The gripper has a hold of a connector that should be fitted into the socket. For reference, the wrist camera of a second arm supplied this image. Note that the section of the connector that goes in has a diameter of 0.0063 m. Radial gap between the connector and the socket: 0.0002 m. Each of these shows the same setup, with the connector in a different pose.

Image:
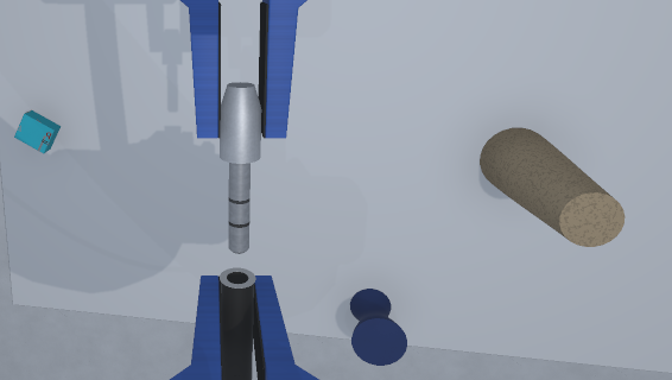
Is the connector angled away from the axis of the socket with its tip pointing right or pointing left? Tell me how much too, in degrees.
0°
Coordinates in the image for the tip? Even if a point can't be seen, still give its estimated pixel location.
x=238, y=250
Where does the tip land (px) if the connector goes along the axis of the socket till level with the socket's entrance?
x=238, y=277
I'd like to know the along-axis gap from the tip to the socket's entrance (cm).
0.95 cm

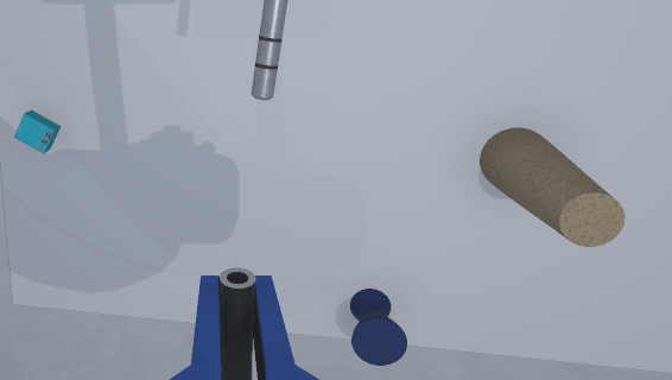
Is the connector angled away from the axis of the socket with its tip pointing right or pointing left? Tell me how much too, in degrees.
Left, 7°
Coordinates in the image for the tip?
x=261, y=98
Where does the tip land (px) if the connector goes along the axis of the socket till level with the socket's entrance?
x=257, y=278
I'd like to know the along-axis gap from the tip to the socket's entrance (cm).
5.70 cm

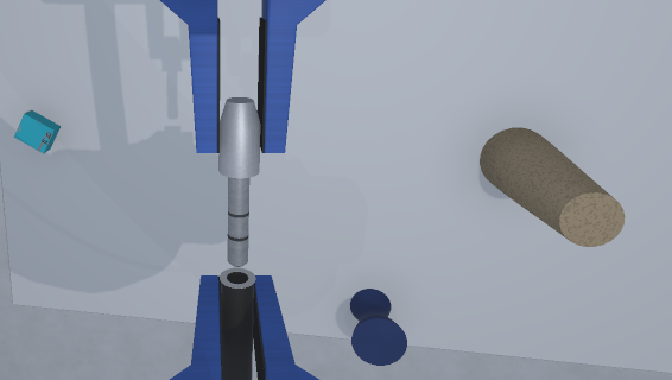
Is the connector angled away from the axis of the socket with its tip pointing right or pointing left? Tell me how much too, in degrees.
0°
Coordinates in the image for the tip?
x=237, y=263
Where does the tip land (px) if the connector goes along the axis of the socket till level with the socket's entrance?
x=237, y=277
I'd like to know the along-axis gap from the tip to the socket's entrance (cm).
0.50 cm

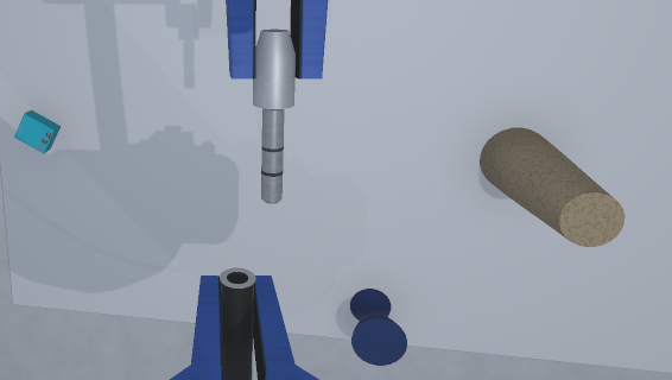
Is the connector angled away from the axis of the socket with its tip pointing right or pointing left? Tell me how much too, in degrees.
0°
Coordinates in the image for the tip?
x=271, y=200
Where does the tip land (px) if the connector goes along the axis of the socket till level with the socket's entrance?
x=269, y=273
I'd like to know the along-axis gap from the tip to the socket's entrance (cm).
2.45 cm

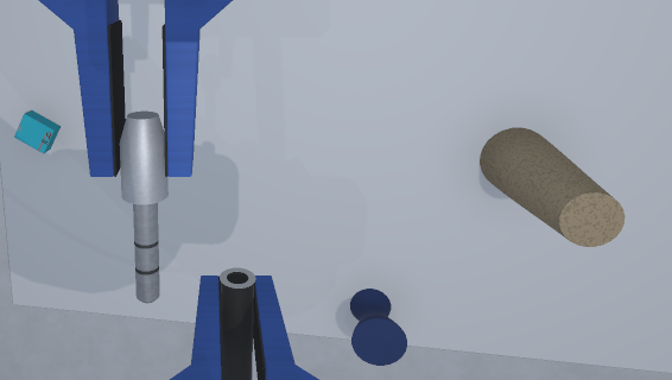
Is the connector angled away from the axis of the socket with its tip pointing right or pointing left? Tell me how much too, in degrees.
0°
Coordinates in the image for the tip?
x=148, y=298
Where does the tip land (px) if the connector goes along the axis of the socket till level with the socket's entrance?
x=148, y=316
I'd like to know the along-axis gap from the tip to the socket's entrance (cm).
0.56 cm

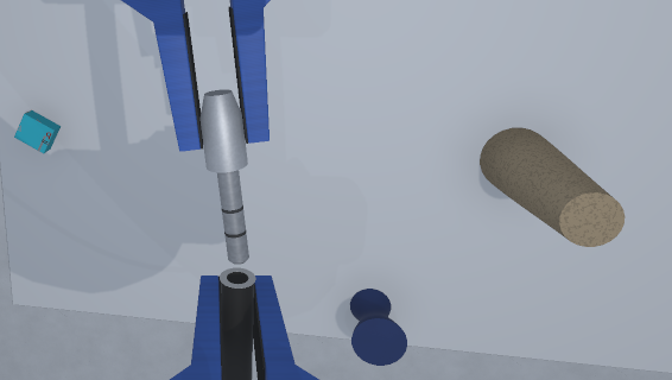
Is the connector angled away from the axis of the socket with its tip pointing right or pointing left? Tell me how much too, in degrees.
Right, 7°
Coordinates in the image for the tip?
x=238, y=260
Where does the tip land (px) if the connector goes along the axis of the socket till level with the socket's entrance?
x=238, y=285
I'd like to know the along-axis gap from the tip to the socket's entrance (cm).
0.82 cm

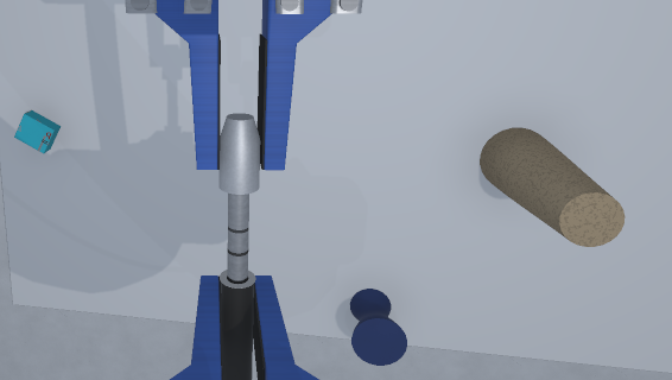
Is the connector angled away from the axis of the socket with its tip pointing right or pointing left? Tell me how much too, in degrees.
0°
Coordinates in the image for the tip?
x=237, y=277
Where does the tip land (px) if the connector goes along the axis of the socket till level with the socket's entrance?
x=237, y=277
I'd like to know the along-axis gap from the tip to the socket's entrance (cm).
0.02 cm

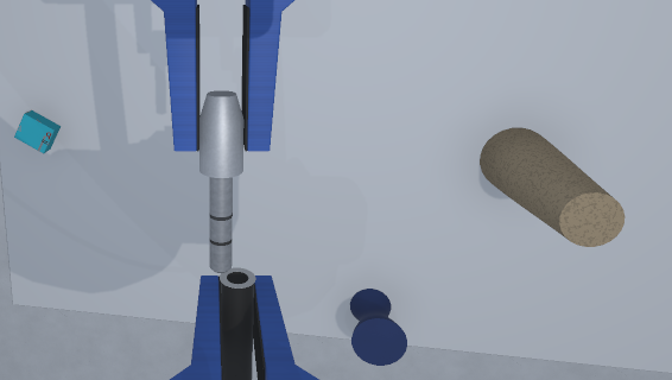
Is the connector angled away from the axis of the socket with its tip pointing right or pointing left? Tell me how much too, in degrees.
0°
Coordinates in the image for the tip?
x=220, y=269
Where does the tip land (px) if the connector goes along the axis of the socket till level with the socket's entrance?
x=220, y=297
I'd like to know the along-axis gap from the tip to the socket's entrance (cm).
0.91 cm
